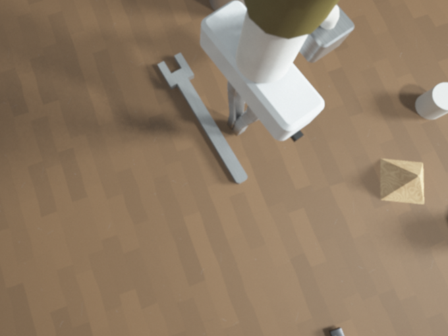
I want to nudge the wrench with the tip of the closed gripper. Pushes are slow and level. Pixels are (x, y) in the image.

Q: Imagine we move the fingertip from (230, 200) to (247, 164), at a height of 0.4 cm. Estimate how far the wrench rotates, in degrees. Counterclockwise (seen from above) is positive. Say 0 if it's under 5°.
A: 14
